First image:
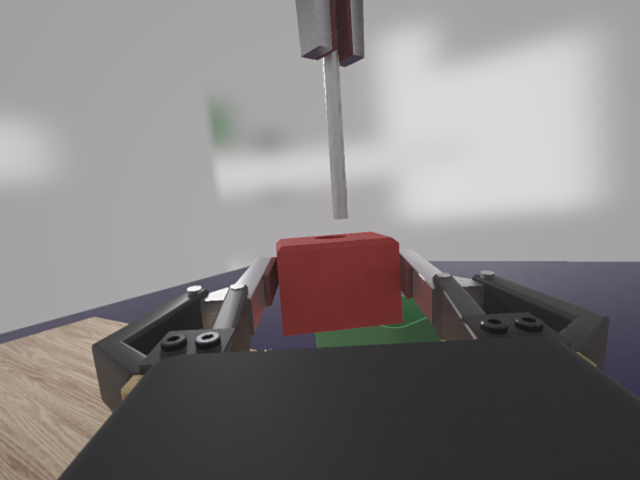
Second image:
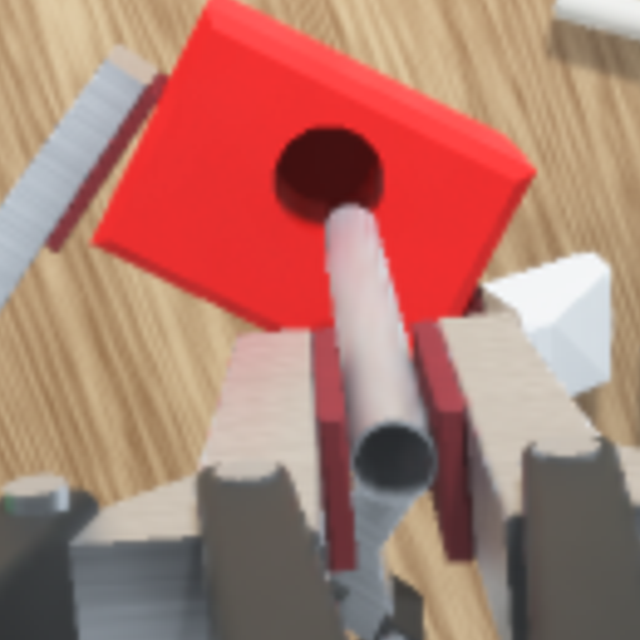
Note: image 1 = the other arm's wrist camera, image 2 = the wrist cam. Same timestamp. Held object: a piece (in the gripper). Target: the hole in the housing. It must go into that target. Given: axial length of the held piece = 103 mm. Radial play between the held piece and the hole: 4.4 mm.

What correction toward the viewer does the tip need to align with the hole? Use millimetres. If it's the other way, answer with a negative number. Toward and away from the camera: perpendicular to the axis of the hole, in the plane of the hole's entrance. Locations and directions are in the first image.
-2.9
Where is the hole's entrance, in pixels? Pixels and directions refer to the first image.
[330, 237]
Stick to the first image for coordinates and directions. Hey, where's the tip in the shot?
[340, 218]
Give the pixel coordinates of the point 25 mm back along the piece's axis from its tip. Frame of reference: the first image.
[337, 167]
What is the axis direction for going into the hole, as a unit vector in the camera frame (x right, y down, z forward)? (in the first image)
[0.07, 0.99, 0.11]
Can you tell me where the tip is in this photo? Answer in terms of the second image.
[350, 231]
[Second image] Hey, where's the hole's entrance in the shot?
[329, 181]
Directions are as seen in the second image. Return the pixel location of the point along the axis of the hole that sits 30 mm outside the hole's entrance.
[334, 218]
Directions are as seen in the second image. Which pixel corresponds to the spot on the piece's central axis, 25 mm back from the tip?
[357, 268]
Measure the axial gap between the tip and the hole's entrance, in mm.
8.9 mm
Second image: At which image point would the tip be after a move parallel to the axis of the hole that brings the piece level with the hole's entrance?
[348, 219]
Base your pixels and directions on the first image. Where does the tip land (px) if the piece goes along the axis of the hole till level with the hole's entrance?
[342, 237]
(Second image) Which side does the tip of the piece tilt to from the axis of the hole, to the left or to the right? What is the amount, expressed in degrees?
0.0°
